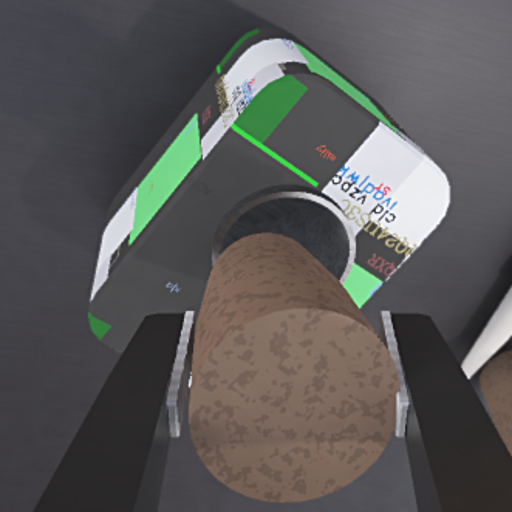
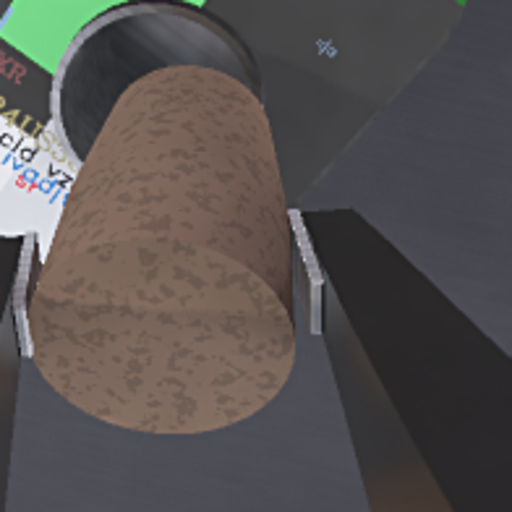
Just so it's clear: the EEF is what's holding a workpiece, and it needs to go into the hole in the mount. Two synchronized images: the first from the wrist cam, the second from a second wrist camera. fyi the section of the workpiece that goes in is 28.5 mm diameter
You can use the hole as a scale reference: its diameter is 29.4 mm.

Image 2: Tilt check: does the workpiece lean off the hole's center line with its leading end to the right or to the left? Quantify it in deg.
Left, 5°
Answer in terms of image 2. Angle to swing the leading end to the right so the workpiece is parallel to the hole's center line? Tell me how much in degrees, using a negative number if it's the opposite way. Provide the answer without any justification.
5
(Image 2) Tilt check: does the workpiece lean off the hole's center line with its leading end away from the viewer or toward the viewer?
Toward
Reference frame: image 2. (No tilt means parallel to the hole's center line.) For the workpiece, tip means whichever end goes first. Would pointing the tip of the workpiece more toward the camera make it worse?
Yes
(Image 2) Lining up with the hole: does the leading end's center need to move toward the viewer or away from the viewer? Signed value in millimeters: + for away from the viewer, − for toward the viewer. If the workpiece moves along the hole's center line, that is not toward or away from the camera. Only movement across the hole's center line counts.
2.0
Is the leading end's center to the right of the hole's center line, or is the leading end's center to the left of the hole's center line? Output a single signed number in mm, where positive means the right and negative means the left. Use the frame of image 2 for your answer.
5.8
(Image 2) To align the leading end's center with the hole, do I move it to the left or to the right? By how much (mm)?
Left, 5.8 mm
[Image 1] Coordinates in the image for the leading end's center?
(264, 286)
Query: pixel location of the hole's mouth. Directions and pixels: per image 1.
(285, 256)
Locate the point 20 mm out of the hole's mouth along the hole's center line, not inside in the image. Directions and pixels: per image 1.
(302, 312)
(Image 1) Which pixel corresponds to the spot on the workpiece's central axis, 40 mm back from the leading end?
(295, 401)
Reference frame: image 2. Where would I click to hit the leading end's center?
(188, 137)
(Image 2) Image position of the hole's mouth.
(155, 110)
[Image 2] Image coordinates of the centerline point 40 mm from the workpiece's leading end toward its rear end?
(160, 334)
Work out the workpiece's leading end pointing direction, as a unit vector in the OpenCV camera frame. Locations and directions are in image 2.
[0.12, -0.67, 0.73]
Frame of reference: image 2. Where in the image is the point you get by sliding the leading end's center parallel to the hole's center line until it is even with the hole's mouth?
(196, 111)
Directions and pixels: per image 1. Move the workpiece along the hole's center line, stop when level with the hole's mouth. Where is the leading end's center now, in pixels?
(257, 258)
